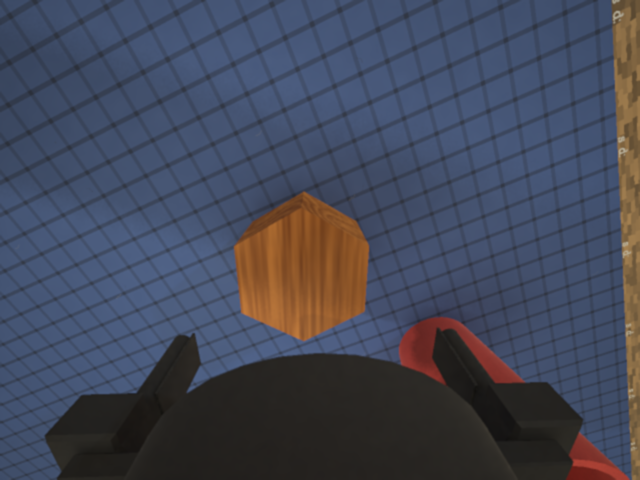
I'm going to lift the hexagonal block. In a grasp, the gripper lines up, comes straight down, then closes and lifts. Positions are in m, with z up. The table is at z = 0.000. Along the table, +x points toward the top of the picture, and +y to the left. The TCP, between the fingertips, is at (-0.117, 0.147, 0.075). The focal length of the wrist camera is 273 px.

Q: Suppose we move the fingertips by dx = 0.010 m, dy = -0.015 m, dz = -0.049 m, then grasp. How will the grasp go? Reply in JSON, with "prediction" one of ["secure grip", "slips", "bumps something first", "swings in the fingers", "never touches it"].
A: {"prediction": "bumps something first"}
